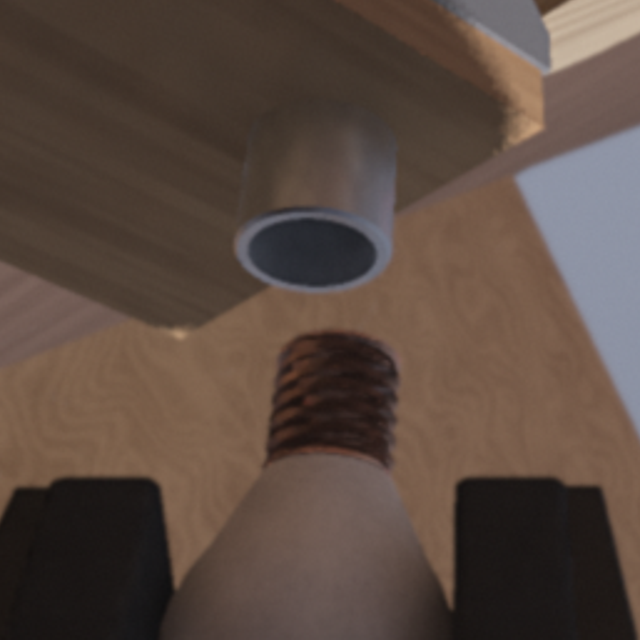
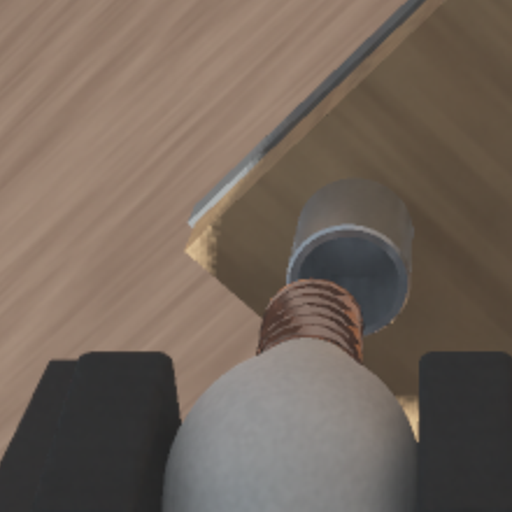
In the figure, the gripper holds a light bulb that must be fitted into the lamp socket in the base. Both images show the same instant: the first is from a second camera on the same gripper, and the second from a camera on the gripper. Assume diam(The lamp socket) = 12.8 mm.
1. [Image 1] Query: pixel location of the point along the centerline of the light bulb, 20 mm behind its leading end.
[316, 579]
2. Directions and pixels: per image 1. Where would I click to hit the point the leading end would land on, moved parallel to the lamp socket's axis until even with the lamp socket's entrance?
[347, 260]
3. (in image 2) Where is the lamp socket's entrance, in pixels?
[348, 283]
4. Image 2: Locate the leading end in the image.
[313, 321]
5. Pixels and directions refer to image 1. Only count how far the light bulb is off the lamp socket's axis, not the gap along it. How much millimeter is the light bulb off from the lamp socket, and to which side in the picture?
3 mm to the right
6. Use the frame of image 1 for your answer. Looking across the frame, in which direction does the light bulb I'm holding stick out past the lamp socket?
To the right.
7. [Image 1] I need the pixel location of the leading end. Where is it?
[340, 358]
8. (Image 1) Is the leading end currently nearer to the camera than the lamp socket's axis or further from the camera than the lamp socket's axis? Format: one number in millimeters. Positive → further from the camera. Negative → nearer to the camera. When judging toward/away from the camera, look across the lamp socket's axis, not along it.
1
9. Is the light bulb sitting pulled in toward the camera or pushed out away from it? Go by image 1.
Pushed out away from the camera, 1 mm.
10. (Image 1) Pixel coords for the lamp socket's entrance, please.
[312, 253]
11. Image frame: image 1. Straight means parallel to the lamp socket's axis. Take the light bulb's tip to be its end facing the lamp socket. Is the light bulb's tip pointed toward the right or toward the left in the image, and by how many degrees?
Toward the right, 2°
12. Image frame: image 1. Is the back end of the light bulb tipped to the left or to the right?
left
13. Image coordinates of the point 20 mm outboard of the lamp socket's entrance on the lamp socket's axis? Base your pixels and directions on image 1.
[294, 453]
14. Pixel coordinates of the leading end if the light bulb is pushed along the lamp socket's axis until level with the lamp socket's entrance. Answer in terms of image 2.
[321, 274]
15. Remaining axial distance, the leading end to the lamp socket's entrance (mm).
10 mm
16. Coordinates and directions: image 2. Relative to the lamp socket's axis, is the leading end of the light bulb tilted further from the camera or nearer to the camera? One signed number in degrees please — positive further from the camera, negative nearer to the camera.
-1
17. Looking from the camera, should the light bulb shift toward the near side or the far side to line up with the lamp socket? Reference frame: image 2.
Far side
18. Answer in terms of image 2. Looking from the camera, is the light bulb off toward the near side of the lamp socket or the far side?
Near side
